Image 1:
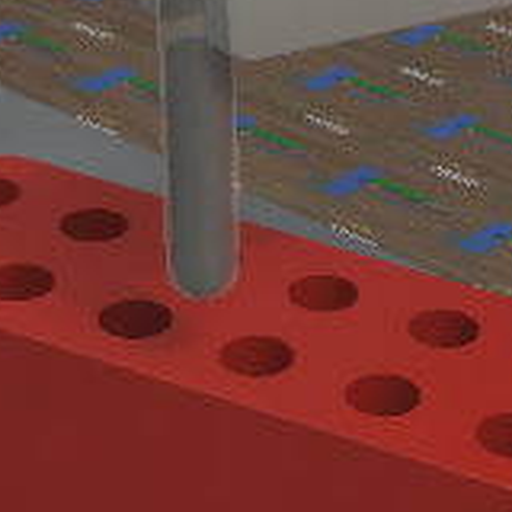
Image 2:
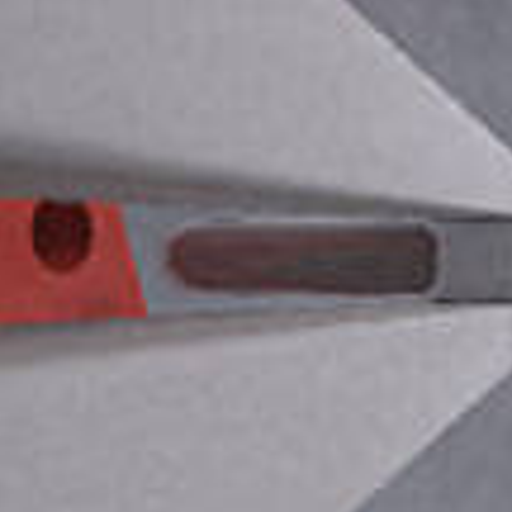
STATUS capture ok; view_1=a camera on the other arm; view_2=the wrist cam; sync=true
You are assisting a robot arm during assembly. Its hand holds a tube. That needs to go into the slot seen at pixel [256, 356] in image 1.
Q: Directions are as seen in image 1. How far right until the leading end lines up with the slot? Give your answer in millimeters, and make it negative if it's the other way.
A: +7
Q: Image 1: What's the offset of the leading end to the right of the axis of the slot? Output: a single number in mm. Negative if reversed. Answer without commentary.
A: -7
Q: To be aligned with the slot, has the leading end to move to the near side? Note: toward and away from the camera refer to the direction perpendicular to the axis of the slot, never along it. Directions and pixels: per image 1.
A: No
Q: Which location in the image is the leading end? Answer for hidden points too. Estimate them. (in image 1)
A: (203, 297)
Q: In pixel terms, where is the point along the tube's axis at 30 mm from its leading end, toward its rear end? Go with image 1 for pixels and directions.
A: (198, 73)
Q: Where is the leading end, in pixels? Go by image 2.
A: (170, 257)
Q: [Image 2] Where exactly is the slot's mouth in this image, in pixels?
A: (62, 231)
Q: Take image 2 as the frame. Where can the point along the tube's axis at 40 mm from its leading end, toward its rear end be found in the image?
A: (481, 260)
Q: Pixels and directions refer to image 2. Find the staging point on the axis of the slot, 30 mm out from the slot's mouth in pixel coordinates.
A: (285, 229)
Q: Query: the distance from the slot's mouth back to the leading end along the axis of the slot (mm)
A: 10 mm
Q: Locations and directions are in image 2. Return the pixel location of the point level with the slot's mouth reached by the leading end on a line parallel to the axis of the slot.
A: (102, 257)
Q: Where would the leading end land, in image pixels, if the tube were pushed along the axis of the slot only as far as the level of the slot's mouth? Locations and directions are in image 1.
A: (204, 363)
